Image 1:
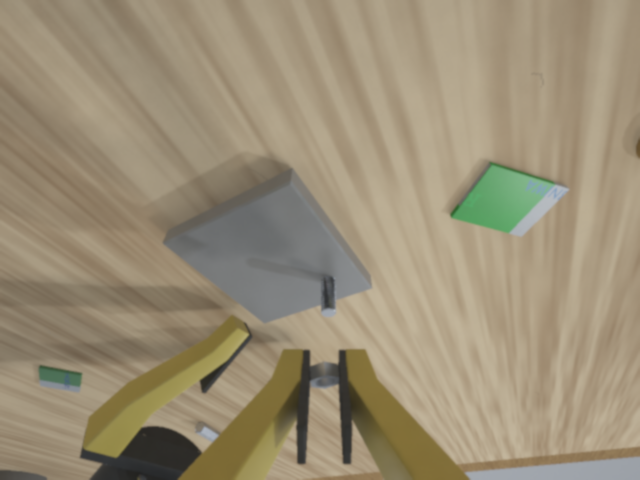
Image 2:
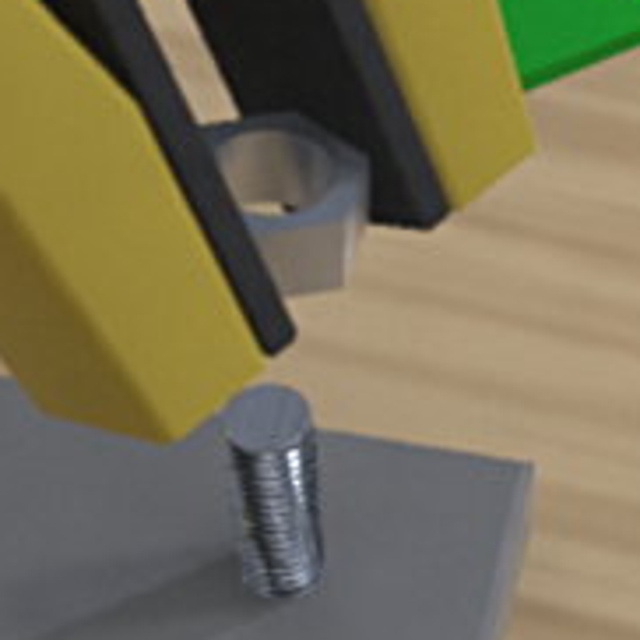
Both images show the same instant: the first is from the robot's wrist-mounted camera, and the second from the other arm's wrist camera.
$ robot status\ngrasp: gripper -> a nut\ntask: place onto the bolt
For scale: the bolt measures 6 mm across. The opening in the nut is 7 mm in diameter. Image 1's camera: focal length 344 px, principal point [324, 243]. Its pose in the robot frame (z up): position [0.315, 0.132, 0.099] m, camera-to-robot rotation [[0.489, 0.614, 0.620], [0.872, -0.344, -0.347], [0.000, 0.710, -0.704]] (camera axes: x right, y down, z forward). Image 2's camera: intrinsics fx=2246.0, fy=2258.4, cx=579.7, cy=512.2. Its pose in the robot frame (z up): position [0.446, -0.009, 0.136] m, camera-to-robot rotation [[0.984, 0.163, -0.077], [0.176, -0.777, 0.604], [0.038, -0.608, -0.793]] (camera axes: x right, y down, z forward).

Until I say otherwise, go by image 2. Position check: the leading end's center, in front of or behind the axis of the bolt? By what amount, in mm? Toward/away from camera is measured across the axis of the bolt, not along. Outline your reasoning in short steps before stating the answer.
Image 2: leading end at [271, 243], bolt at [266, 415]
Image 1: leading end at [323, 367], bolt at [328, 313]
Let g be the gap along the axis, d the offset away from image 2's camera, and s the offset to the right in image 2
s ≈ 1.3 mm
In image 2 it looks 9.4 mm out along the axis: 0.65 g + 0.76 d - 0.01 s = 9.4
In image 1 it looks 18.8 mm out along the axis: 0.84 g - 0.41 d + 0.37 s = 18.8
Solving: g = 19.7 mm, d = -4.4 mm
Answer: in front, 4.4 mm

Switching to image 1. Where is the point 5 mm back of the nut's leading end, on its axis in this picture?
[325, 382]

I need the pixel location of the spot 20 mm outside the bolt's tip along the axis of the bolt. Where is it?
[329, 363]

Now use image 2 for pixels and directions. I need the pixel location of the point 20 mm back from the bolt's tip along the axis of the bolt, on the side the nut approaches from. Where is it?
[241, 188]

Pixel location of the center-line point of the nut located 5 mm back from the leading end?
[271, 173]

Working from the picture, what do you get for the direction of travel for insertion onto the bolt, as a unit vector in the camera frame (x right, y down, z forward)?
[-0.04, 0.61, 0.79]

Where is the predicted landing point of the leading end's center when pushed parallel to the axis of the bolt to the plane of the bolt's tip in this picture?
[293, 467]

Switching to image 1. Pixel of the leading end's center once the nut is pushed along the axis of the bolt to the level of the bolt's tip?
[323, 319]
